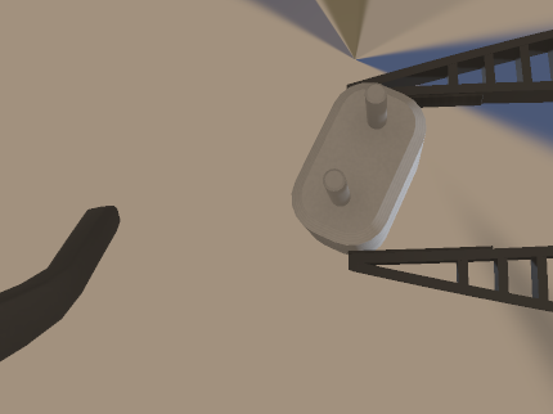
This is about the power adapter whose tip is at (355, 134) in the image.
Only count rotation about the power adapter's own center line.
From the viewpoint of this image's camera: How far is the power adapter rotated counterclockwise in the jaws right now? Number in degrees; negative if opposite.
-25
